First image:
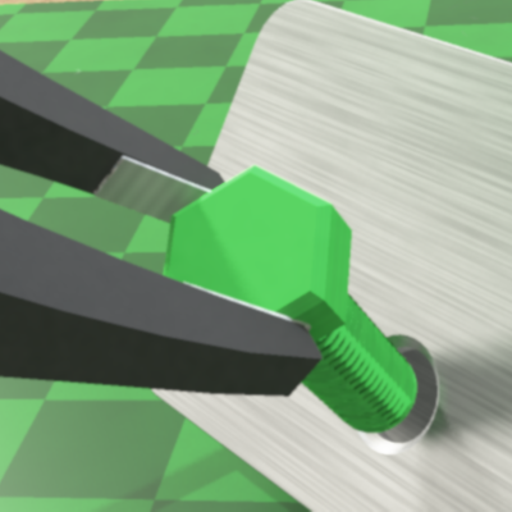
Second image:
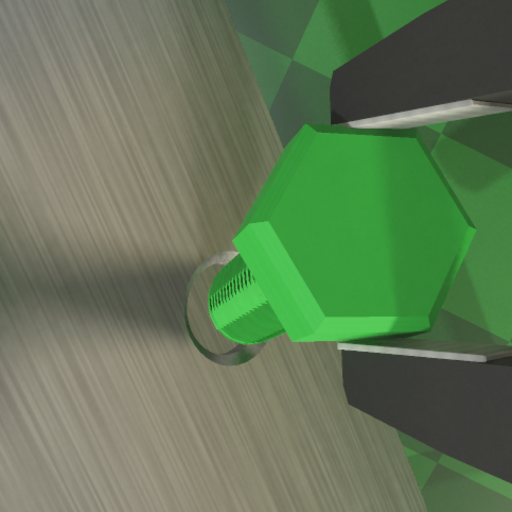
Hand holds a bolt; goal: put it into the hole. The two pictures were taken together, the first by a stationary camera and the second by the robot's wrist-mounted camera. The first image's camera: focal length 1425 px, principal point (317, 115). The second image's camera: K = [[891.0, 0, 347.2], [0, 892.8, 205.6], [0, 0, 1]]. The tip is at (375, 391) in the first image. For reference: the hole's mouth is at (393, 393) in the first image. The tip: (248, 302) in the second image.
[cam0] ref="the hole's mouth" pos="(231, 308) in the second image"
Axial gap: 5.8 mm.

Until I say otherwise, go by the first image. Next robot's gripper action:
Swing the bolt's back end 14° down in the image and 22° away from the camera, pivoting on its tip. Move the bolt 1 mm away from the camera. Then push it straight in.
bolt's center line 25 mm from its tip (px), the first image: (331, 345)
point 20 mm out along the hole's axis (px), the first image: (316, 378)
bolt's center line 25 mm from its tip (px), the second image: (283, 279)
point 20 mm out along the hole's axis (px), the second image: (302, 304)
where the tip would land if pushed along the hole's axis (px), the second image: (229, 303)
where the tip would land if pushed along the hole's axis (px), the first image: (397, 395)
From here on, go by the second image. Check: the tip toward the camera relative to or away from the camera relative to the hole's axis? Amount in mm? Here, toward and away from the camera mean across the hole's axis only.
0 mm
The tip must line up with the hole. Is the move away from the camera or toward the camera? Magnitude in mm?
0 mm
